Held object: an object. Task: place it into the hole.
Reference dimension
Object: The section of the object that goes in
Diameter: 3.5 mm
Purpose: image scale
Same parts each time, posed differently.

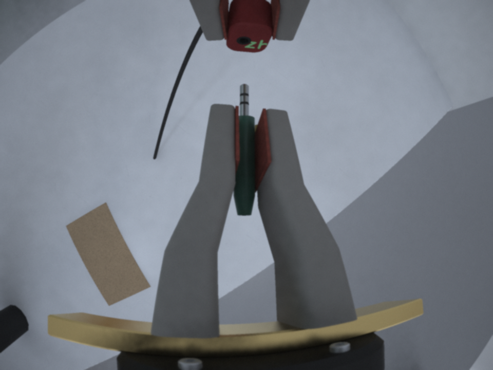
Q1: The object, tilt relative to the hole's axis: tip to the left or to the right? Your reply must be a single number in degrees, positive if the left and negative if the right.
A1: 0.0
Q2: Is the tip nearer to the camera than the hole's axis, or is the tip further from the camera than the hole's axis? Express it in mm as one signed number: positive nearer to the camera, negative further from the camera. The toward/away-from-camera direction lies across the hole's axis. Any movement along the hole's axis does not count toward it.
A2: 2
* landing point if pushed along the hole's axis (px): [244, 38]
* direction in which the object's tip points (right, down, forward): [0.00, -1.00, 0.01]
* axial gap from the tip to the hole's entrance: 23 mm

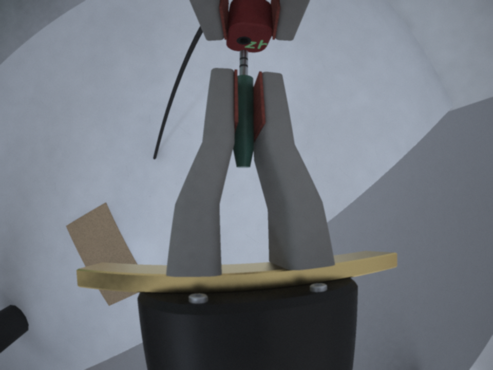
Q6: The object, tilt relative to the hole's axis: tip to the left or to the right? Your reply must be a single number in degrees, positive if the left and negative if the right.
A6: 0.0
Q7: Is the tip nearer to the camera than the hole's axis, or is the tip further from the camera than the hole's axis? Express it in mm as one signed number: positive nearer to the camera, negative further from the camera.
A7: 0
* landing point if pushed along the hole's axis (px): [243, 40]
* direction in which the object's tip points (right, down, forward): [0.00, -1.00, 0.01]
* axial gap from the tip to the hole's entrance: 6 mm

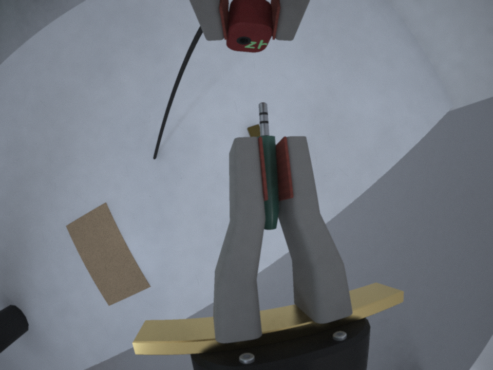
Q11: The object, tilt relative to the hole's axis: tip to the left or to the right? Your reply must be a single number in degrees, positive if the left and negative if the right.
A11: 3.1
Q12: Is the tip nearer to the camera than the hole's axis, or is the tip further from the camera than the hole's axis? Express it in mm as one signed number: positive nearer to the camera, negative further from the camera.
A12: -2
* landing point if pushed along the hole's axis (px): [261, 42]
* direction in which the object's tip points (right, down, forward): [-0.06, -1.00, -0.06]
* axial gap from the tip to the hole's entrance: 30 mm

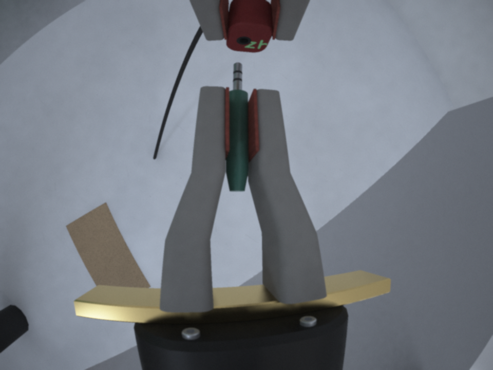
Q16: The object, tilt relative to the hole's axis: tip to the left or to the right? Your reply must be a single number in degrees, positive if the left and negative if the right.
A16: 0.1
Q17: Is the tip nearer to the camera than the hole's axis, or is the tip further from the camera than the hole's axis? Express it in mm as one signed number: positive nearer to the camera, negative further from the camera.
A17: 4
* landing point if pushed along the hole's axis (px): [238, 35]
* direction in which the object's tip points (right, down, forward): [-0.01, -1.00, 0.08]
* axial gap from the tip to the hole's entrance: 15 mm

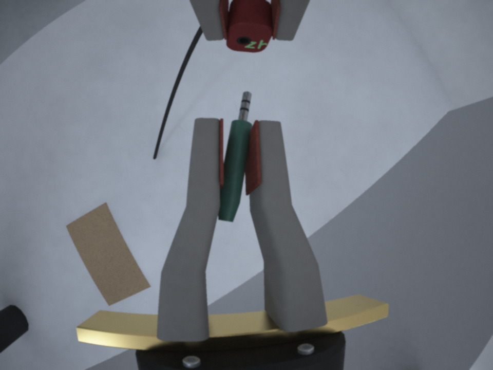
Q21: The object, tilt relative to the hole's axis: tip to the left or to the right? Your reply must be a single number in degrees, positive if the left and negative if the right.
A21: -8.9
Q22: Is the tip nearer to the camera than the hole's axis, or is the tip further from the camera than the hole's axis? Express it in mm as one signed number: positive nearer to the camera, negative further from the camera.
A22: 0
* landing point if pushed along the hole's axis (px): [247, 40]
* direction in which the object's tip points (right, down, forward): [0.15, -0.98, 0.15]
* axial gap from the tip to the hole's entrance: 26 mm

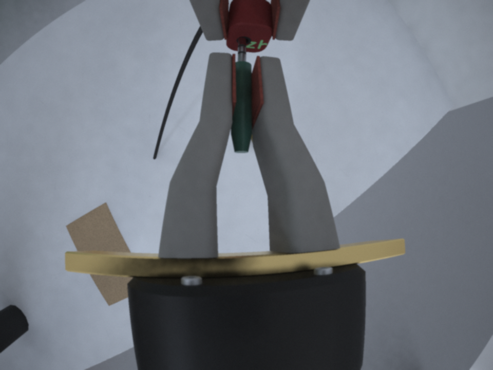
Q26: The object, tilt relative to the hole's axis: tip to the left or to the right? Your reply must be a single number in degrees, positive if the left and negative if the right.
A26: 0.0
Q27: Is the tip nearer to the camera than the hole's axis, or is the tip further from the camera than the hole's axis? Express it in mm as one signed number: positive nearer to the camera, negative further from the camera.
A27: 2
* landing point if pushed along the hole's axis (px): [242, 38]
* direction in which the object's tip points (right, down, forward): [0.00, -1.00, 0.01]
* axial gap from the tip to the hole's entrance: 0 mm

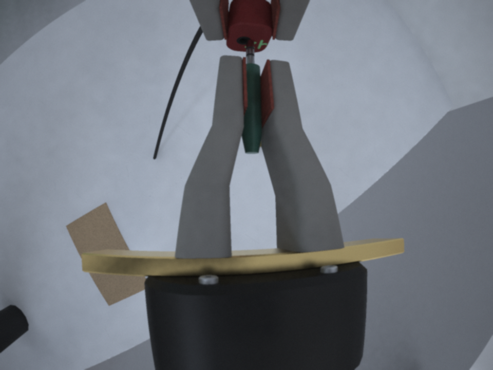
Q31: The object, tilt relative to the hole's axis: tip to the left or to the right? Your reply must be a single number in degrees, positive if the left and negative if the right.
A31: 0.7
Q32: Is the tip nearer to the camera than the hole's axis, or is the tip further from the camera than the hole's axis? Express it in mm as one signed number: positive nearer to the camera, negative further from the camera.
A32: 0
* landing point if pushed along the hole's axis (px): [250, 40]
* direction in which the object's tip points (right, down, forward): [-0.01, -1.00, 0.00]
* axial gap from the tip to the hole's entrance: 0 mm

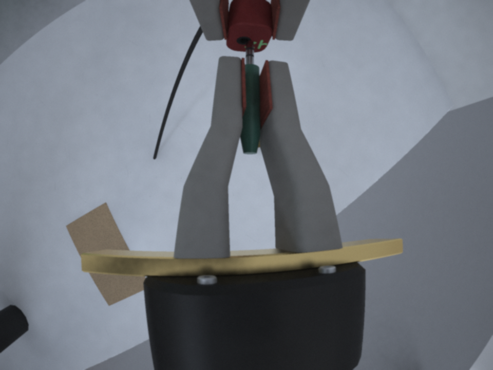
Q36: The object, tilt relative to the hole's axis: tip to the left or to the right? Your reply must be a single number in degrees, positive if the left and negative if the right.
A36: 0.0
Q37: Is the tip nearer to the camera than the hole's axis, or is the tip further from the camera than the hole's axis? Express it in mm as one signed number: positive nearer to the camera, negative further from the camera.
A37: 0
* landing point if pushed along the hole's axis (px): [249, 41]
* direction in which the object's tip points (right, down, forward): [0.00, -1.00, 0.01]
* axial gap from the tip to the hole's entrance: 0 mm
